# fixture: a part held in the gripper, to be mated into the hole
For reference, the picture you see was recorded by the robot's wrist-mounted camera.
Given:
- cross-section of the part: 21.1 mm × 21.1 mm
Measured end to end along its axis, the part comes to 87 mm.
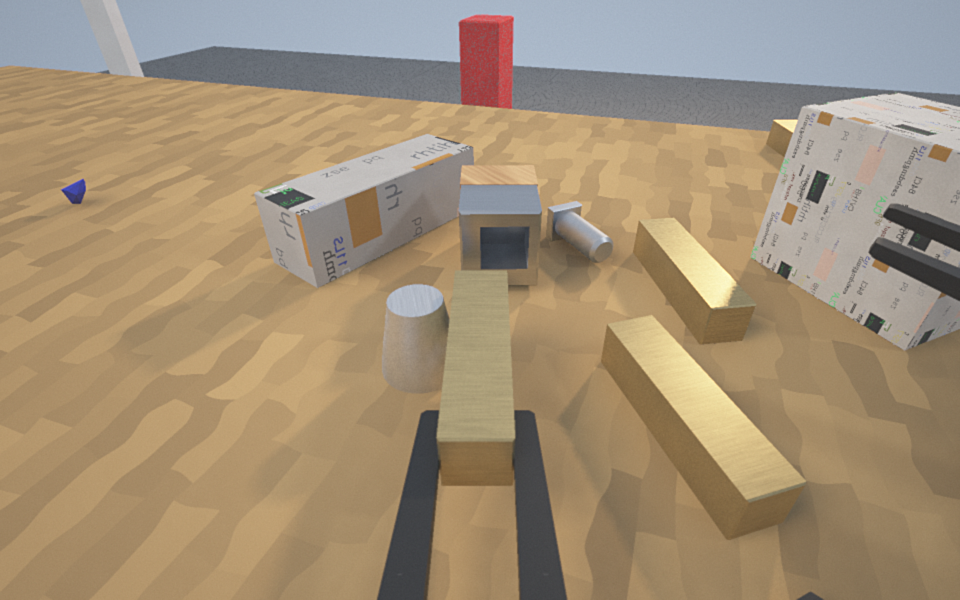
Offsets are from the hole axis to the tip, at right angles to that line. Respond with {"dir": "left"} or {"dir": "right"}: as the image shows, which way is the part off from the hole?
{"dir": "left"}
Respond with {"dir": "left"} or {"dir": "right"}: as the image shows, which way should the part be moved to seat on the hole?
{"dir": "right"}
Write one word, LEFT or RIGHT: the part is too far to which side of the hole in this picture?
LEFT
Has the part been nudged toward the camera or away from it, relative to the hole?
Toward it
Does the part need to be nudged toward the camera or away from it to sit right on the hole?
Away from it
